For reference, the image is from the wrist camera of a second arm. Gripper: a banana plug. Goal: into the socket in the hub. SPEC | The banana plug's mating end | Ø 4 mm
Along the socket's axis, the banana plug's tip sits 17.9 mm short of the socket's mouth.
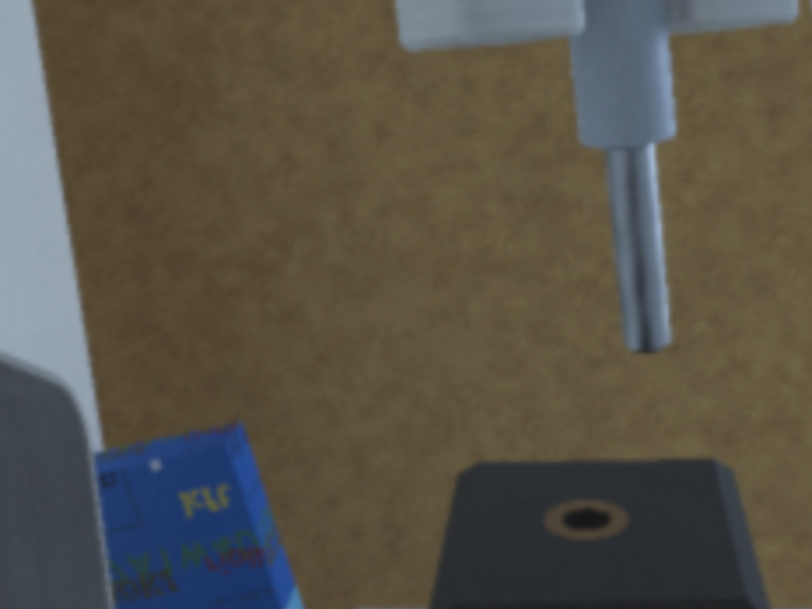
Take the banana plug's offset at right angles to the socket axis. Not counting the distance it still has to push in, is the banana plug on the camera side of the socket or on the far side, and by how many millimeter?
On the camera side, 3.1 mm.
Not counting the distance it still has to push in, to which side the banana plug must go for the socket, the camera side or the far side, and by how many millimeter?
To the far side, 3.1 mm.
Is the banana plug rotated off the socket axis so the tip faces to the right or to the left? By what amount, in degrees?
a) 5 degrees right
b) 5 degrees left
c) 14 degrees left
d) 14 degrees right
a
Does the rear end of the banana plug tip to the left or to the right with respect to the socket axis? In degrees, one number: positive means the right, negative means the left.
-5
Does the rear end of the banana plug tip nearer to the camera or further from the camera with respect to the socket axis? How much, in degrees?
2 degrees nearer
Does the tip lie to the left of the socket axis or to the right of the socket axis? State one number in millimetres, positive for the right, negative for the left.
5.5
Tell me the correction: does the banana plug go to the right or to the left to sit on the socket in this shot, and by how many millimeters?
To the left, 5.5 millimeters
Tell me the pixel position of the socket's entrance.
[586, 519]
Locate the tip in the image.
[647, 347]
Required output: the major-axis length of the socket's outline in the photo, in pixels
50
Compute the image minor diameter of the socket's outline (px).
23
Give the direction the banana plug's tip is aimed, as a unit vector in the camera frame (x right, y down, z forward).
[0.09, 0.91, 0.41]
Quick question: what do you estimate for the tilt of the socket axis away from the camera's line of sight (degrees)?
63
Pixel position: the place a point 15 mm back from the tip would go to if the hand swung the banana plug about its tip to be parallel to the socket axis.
[648, 171]
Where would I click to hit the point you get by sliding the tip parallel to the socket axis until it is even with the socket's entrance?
[647, 535]
